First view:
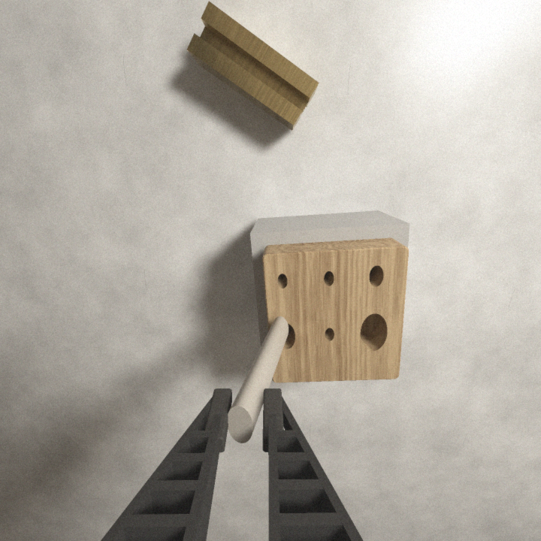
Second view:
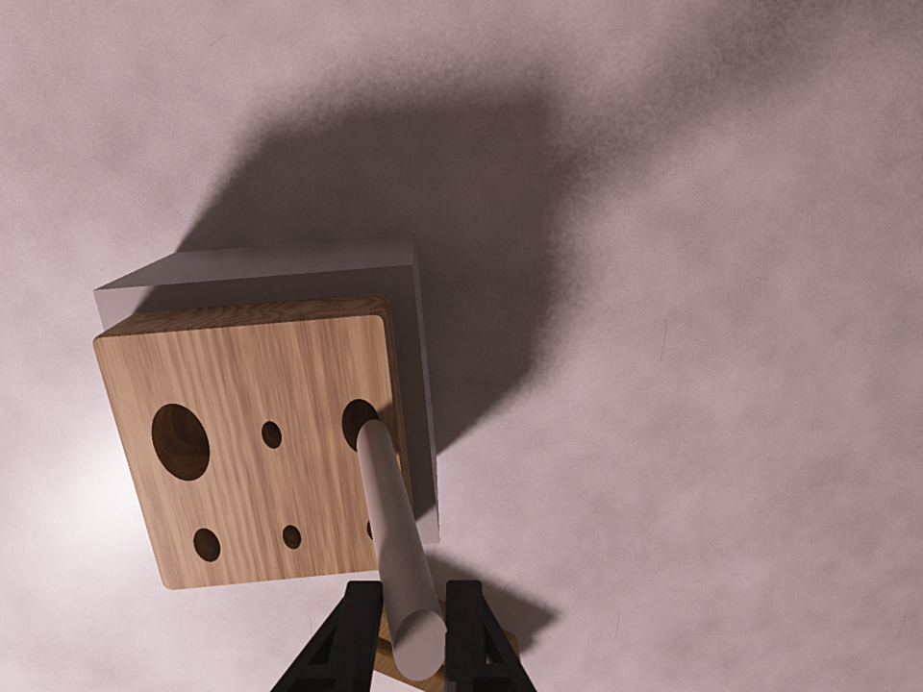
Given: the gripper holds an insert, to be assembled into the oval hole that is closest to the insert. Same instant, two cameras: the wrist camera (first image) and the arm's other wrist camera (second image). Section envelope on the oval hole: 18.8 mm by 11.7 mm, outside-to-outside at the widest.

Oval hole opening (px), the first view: (285,336)
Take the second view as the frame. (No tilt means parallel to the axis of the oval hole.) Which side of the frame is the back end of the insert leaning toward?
Right
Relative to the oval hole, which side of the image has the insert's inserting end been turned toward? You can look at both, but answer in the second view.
Left
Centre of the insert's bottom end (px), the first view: (280,329)
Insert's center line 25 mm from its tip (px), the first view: (271,351)
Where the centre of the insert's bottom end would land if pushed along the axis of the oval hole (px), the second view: (374,443)
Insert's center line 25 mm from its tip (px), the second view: (384,491)
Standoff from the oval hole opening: 1.2 mm
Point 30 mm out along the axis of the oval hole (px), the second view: (349,480)
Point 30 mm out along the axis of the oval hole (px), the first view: (286,366)
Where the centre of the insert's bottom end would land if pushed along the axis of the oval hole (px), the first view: (280,328)
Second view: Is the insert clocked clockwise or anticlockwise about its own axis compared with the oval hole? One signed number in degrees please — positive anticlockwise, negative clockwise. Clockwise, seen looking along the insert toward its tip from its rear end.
-4
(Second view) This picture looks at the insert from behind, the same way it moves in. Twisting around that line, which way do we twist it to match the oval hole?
Counterclockwise.
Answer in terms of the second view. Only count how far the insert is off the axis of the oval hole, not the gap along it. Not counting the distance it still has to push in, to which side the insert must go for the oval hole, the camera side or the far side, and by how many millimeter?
To the camera side, 4.8 mm.
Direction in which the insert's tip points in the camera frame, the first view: [0.23, -0.29, 0.93]
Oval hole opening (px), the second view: (361,427)
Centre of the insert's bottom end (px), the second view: (374,445)
